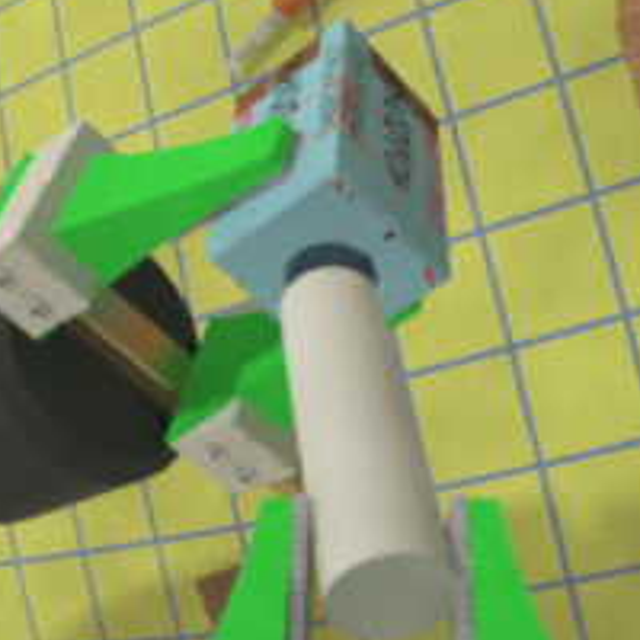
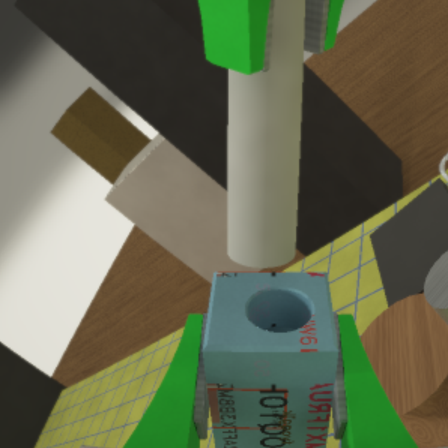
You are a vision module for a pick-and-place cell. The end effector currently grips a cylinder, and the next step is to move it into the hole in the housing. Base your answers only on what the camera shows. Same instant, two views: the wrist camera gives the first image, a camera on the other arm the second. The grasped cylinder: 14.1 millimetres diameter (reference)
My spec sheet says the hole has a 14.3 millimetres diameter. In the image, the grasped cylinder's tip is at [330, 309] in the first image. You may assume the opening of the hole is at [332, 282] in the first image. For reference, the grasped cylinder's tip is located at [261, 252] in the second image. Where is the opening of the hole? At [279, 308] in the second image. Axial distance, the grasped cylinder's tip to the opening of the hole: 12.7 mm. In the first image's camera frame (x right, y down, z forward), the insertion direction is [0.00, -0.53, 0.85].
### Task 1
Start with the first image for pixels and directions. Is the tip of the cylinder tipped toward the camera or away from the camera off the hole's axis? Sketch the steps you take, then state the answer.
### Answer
Tip at [330, 309]
50 mm back along its center line: [385, 574]
If it were straight, that would be at [315, 603]
The difference has a component of 26.6 px toward the camera
At about 5.38 px/mm, that's 26.6 / 5.38 = 4.9 mm
Its back end leans asin(4.9 / 50) = 6° that way, so its tip points away from the camera
Final answer: Away

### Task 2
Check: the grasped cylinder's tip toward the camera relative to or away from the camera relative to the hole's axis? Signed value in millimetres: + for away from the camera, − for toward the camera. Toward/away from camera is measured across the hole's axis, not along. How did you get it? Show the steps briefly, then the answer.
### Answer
The first image: tip at [330, 309], hole at [332, 282]
The second image: tip at [261, 252], hole at [279, 308]
Let g be the gap along the axis, d the offset away from the first image's camera, and s the offset to the right in the first image
s ≈ -0.1 mm
In the first image it looks 3.8 mm out along the axis: 0.62 g + 0.78 d = 3.8
In the second image it looks 11.7 mm out along the axis: 0.75 g - 0.44 d + 0.5 s = 11.7
Solving: g = 12.6 mm, d = -5.2 mm
Final answer: -5.2

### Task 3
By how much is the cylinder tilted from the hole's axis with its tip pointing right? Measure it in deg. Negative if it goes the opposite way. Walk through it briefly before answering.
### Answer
Tip at [330, 309]
50 mm back along its center line: [385, 574]
If it were straight, that would be at [315, 603]
The difference has a component of 68.2 px right
At about 9.44 px/mm, that's 68.2 / 9.44 = 7.2 mm
Its back end leans asin(7.2 / 50) = 8° that way, so its tip points left
Final answer: -8
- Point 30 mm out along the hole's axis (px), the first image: [325, 423]
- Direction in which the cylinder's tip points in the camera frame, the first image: [-0.16, -0.45, 0.88]
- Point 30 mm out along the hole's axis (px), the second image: [281, 187]
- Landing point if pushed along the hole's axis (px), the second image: [262, 298]
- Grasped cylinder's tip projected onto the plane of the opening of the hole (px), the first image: [332, 255]

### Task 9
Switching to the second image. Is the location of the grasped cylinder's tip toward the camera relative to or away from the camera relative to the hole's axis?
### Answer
Away
